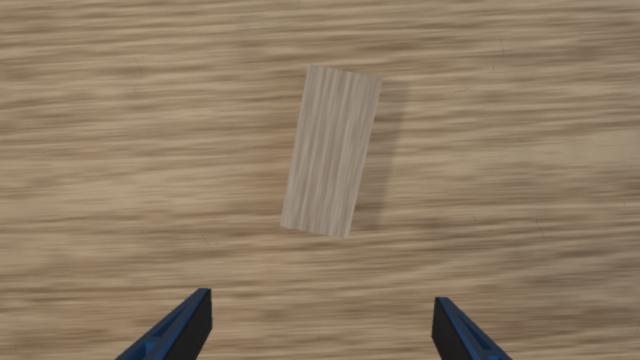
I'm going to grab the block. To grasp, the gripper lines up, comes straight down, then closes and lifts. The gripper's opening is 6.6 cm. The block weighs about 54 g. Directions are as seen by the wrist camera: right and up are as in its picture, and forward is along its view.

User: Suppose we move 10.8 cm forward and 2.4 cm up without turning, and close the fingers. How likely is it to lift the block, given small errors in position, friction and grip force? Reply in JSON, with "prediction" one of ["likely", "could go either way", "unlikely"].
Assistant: {"prediction": "likely"}

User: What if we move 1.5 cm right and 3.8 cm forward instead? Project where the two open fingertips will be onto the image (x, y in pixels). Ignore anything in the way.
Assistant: [276, 276] and [441, 282]

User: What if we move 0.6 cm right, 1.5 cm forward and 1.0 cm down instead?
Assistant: [242, 321] and [437, 329]

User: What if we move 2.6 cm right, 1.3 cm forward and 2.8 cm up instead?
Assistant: [301, 212] and [500, 219]

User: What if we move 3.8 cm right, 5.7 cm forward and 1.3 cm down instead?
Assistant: [333, 293] and [479, 299]

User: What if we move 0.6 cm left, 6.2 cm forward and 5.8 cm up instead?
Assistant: [237, 139] and [379, 143]

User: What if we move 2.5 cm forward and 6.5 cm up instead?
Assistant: [231, 107] and [412, 112]
